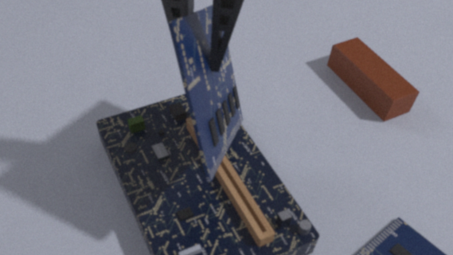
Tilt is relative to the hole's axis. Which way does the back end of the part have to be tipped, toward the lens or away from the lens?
Toward the lens
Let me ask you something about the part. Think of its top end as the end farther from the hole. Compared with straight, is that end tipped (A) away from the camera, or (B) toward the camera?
A
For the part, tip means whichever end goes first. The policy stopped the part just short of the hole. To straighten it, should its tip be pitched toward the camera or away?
Its tip should be pitched away from the camera.
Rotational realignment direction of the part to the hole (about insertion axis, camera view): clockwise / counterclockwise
counterclockwise
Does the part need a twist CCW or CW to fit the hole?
It needs a 36° twist CCW.
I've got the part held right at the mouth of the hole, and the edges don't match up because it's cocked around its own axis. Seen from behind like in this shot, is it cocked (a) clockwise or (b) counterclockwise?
a
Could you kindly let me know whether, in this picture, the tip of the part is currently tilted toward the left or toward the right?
The tip is tilted toward the right.
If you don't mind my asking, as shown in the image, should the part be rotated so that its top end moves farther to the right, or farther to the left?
Its top end should move 16° farther to the right.
